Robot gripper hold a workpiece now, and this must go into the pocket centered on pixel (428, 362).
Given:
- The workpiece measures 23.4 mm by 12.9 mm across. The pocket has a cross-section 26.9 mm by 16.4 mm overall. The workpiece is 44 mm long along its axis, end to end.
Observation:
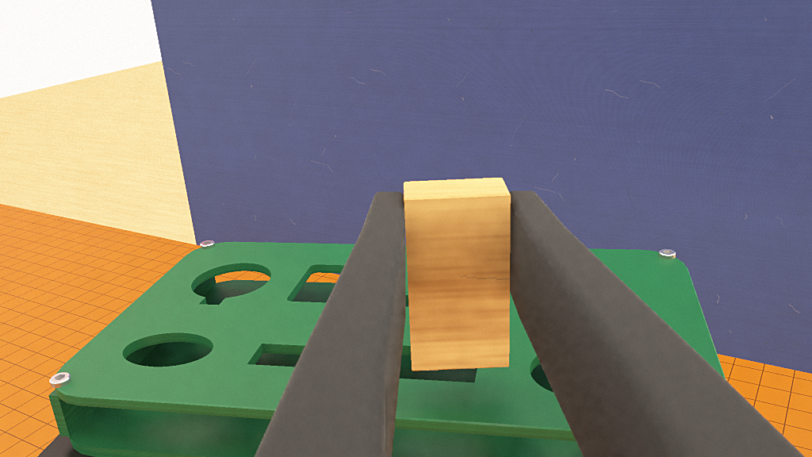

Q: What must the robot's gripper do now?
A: Roll the workpiece 12 degrees clockwise, as seen from its back end. Move the workpiece 7.8 mm left and 14.4 mm away from the camera. Then slide it straight in.

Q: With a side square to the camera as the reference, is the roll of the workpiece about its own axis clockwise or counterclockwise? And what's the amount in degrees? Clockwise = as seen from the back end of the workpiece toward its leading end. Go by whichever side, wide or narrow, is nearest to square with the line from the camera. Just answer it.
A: counterclockwise, 4 degrees

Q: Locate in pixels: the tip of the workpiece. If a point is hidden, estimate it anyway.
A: [458, 356]

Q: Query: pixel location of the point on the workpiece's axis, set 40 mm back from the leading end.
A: [455, 203]

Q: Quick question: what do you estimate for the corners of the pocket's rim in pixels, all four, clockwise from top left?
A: [387, 344], [481, 349], [474, 382], [373, 376]

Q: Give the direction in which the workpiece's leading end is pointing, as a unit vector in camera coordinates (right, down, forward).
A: [0.04, 0.94, 0.35]

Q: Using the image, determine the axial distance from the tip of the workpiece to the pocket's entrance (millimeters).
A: 10.6 mm

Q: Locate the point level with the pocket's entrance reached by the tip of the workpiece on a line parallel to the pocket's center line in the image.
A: [460, 392]

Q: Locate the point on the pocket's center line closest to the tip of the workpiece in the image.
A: [426, 328]

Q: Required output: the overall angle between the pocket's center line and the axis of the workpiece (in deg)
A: 2 degrees
